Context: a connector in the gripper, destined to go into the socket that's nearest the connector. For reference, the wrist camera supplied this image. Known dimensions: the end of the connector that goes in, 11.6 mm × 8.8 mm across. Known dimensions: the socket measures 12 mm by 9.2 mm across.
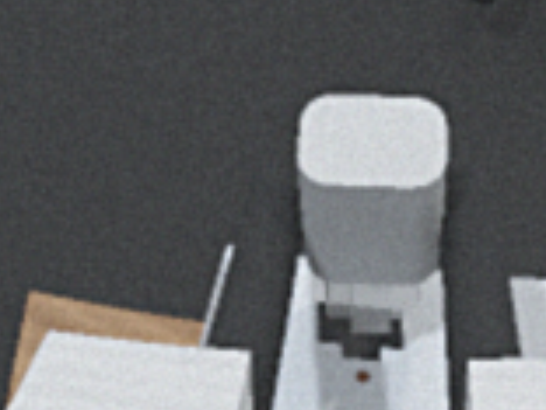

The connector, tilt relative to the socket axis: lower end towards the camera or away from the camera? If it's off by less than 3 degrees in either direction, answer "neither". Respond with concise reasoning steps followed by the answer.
Lower end at (372, 298)
30 mm back along its center line: (372, 181)
If it were straight, that would be at (433, 159)
The difference has a component of 37.6 px towards the camera
At about 6.23 px/mm, that's 37.6 / 6.23 = 6.0 mm
Its tail end leans asin(6.0 / 30) = 12° that way, so its lower end points away from the camera
Answer: away

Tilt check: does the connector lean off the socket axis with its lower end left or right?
right

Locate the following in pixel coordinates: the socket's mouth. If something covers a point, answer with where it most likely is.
(360, 326)

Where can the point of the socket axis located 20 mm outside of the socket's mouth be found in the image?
(397, 244)

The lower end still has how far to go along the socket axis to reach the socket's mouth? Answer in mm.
7.4 mm

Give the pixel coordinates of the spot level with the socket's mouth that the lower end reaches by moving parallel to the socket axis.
(359, 326)

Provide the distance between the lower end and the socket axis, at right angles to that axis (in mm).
0.2

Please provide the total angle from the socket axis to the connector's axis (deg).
16
